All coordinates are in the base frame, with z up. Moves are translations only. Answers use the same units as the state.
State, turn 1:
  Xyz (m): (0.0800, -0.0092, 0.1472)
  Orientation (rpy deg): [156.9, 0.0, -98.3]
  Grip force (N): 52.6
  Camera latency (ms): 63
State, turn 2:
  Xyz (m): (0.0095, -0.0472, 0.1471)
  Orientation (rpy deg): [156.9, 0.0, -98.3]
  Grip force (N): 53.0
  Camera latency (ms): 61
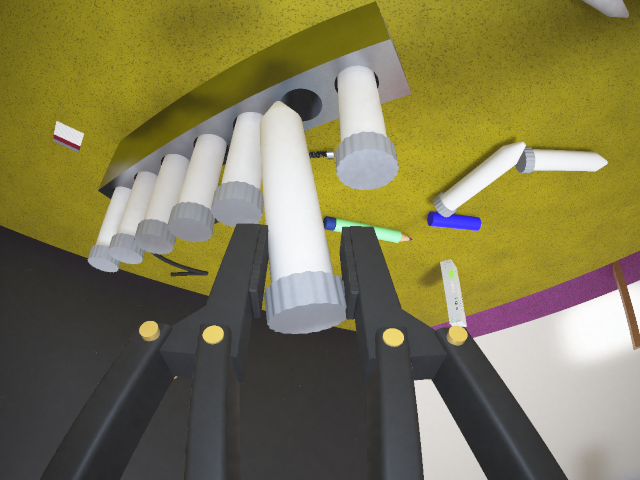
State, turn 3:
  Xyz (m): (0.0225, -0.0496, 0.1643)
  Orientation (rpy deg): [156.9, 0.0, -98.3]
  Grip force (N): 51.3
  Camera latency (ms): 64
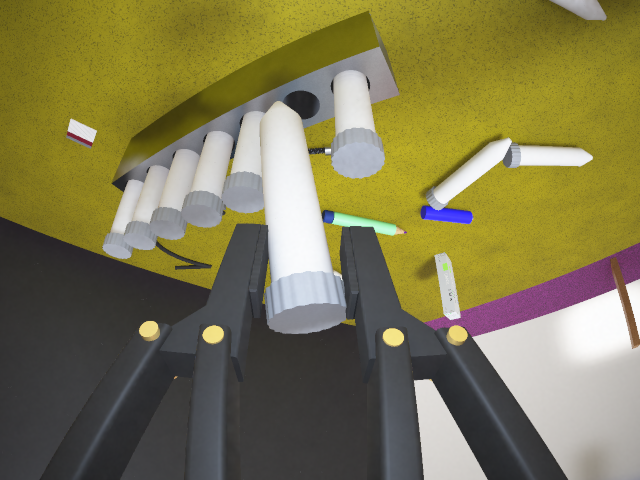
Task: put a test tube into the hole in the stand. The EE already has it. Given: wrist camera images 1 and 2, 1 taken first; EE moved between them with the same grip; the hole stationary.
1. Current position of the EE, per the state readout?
(0.0225, -0.0496, 0.1643)
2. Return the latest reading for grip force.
51.3 N
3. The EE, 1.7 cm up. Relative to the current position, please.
(0.0000, 0.0000, 0.0170)
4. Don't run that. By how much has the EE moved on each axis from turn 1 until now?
(-0.0575, -0.0404, 0.0171)
